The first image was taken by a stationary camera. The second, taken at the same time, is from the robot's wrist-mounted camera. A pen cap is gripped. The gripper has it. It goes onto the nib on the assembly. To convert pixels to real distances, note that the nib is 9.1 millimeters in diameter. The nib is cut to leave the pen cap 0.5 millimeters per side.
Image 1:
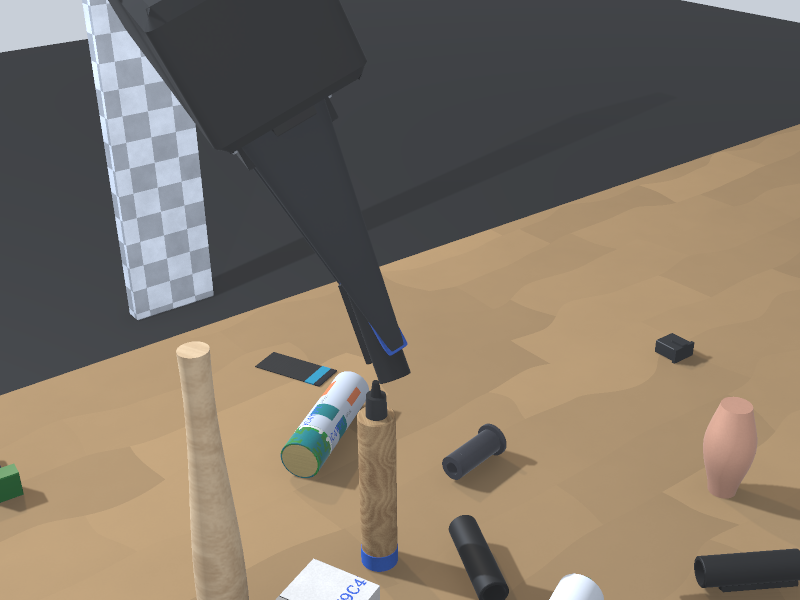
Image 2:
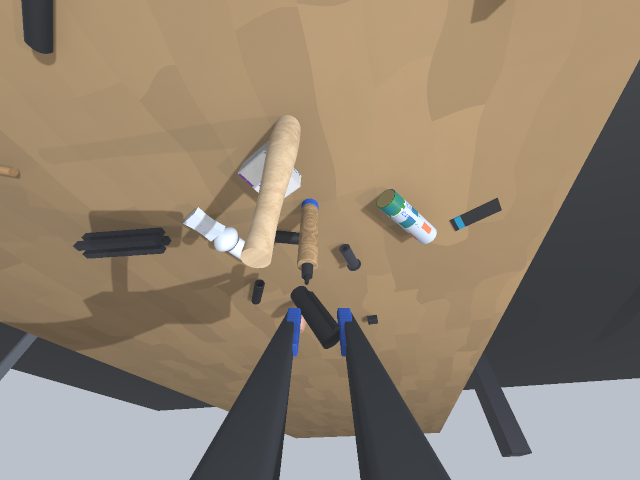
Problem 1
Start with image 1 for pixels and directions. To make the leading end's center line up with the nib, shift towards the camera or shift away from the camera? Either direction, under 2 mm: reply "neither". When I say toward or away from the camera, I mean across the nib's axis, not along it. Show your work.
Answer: Image 1: leading end at [395, 378], nib at [375, 381]
Image 2: leading end at [298, 292], nib at [306, 283]
Let g be the gap along the axis, d the offset away from image 1's camera, and s the offset to the right in image 1
s ≈ 7.9 mm
In image 1 it looks 1.2 mm out along the axis: 0.84 g + 0.54 d - 0.01 s = 1.2
In image 2 it looks -5.5 mm across the axis (right is positive): 0.95 d - 0.3 s = -5.5
Solving: g = 3.6 mm, d = -3.3 mm
Answer: Away
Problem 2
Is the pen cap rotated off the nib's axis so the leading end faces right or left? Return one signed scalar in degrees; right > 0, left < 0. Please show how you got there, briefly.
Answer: Leading end at [395, 378]
10 mm back along its center line: [386, 354]
If it were straight, that would be at [395, 356]
The difference has a component of 8.2 px left
At about 2.54 px/mm, that's 8.2 / 2.54 = 3.2 mm
Its tail end leans asin(3.2 / 10) = 19° that way, so its leading end points right
Answer: +19
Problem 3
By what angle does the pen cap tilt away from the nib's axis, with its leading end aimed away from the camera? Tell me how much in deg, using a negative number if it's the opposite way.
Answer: -27
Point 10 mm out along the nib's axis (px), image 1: [375, 360]
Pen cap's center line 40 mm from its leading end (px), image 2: [329, 336]
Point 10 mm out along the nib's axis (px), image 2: [306, 296]
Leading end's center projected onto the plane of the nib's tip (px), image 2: [298, 288]
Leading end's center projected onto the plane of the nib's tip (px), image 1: [395, 385]
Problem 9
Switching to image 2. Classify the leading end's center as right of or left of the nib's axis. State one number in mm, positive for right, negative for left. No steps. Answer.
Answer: -5.4
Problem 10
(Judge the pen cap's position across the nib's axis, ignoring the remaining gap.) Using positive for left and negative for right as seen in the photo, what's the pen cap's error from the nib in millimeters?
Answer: +5.4 mm
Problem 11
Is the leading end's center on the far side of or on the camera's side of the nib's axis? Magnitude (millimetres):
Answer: Far side, 6.6 mm
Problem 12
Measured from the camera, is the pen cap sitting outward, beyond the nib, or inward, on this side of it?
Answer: Outward
